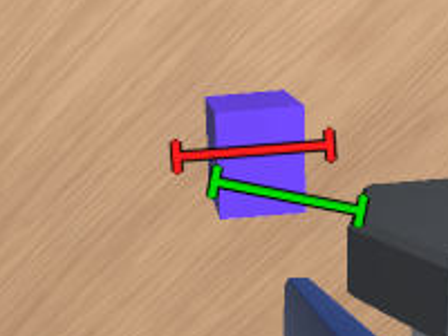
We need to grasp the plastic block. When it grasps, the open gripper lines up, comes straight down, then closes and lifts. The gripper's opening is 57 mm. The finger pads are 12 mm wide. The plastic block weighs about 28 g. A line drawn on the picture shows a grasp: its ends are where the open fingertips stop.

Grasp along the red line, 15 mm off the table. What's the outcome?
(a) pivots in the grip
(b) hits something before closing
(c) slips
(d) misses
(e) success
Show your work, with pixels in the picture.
Open fingertips: [176, 156] and [330, 144]
Way in: clear.
The fingers overlap it by 11 mm from their tips.
Width at the pads: 30 mm
Once gripped, the pads press on it head-on.
Weight: about 28 g
Center of mass: [253, 152], 1 mm horizontally from the middle of where it's gripped
The pads can hold that.
Answer: e
